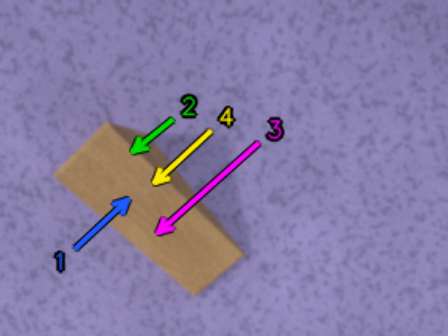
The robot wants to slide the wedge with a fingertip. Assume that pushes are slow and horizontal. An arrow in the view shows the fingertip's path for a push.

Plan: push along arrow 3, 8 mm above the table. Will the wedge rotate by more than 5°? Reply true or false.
true
